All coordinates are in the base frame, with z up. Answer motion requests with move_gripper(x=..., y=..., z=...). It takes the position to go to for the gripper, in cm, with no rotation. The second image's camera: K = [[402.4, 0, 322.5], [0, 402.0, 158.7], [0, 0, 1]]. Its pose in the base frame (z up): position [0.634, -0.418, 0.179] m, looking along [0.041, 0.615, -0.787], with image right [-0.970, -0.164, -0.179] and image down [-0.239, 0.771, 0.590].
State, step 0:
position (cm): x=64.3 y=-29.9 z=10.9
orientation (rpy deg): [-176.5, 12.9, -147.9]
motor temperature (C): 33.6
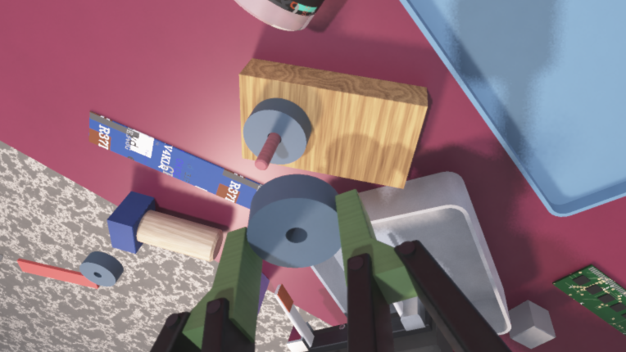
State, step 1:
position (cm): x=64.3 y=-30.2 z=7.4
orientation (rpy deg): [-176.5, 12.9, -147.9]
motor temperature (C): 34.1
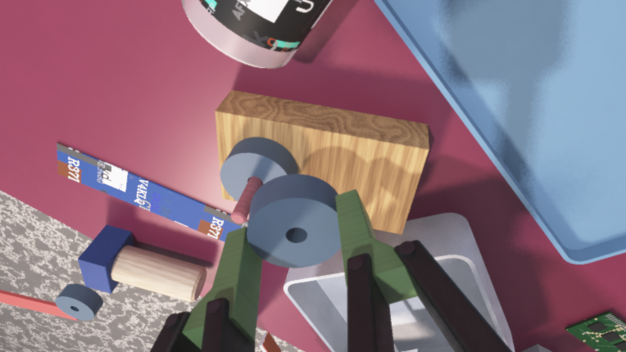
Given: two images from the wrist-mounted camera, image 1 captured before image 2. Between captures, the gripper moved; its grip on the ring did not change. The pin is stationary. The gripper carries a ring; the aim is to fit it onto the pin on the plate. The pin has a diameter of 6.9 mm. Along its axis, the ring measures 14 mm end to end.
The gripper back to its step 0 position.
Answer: move_gripper(x=64.3, y=-29.9, z=10.9)

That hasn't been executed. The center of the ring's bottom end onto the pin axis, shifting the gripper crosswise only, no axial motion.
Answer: move_gripper(x=66.8, y=-28.2, z=7.4)

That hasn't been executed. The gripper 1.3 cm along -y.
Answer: move_gripper(x=64.3, y=-31.5, z=7.4)
